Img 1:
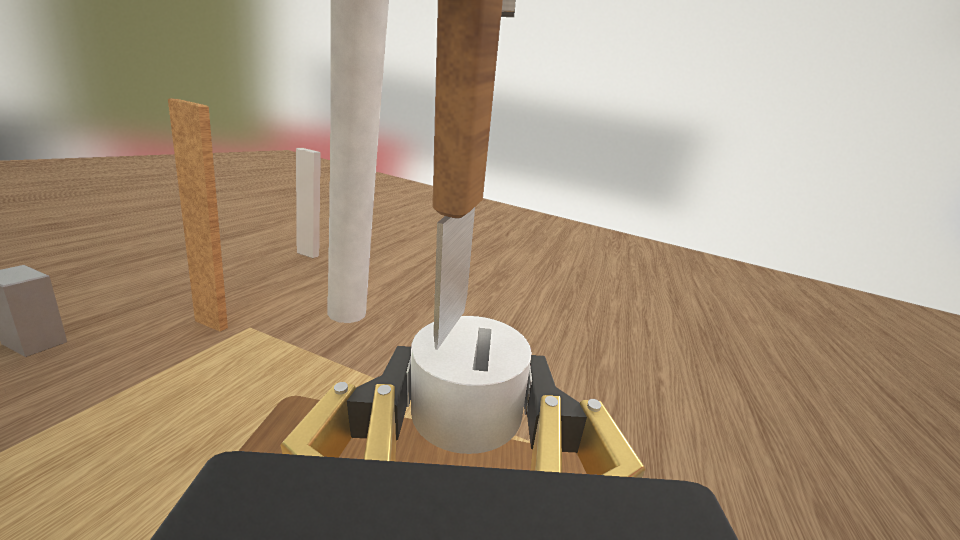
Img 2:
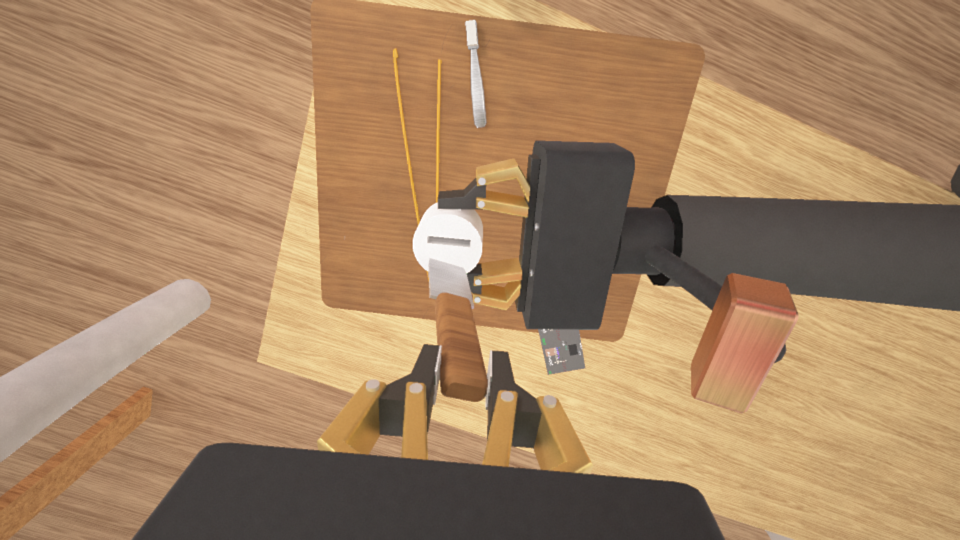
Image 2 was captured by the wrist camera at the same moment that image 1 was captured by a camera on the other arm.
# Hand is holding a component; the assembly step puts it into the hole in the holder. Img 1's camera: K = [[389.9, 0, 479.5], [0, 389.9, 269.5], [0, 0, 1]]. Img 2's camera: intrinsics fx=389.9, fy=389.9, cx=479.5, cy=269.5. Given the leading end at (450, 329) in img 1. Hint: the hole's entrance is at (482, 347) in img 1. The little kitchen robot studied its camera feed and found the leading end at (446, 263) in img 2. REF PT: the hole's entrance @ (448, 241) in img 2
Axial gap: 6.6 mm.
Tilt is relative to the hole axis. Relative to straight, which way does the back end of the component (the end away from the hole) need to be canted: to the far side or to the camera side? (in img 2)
Far side
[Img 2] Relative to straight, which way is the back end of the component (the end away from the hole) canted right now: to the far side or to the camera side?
Camera side
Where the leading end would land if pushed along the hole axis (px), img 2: (447, 259)
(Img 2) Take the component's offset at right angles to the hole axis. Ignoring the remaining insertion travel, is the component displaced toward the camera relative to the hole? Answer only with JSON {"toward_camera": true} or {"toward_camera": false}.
{"toward_camera": false}
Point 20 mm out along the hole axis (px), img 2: (445, 254)
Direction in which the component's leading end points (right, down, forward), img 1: [-0.09, 0.84, 0.54]
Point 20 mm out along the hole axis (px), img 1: (486, 302)
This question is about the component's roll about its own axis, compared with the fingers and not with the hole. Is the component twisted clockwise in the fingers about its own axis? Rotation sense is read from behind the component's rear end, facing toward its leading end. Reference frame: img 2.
Yes
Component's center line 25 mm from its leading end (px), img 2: (449, 280)
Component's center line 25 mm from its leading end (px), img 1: (453, 275)
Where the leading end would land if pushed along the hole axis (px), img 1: (449, 344)
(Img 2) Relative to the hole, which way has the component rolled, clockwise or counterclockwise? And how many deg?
16 deg clockwise
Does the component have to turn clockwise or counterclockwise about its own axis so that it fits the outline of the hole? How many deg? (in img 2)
16 deg counterclockwise
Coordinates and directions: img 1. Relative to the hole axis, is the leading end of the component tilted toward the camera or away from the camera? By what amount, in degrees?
10 deg away
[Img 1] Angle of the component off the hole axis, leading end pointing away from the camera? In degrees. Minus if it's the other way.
10
